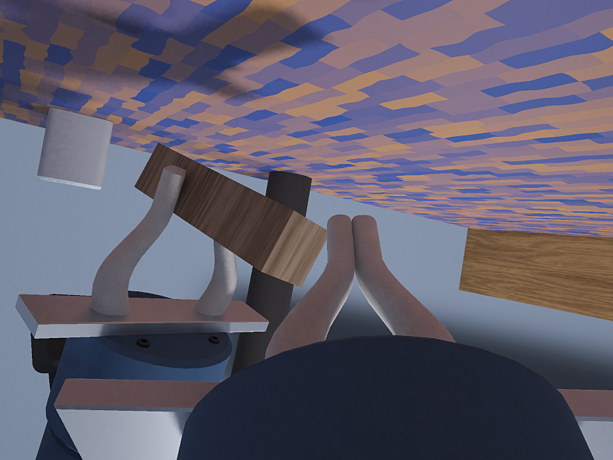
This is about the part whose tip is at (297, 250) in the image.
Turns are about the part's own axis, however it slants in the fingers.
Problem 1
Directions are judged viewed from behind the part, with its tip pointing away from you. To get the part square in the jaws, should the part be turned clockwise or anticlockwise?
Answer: Clockwise
